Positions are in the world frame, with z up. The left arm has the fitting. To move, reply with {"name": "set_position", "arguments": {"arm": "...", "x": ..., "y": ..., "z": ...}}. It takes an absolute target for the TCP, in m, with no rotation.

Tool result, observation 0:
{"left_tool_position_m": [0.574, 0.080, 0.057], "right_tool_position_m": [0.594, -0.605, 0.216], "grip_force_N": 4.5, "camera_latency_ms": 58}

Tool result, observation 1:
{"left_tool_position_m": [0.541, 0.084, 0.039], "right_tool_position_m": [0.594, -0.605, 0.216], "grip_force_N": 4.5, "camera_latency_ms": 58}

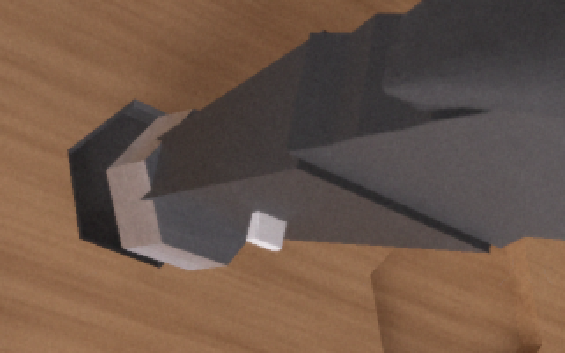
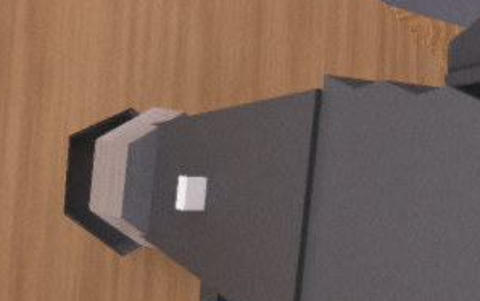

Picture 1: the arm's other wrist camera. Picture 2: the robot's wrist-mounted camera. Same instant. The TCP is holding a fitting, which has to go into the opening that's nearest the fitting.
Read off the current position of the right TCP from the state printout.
[0.594, -0.605, 0.216]
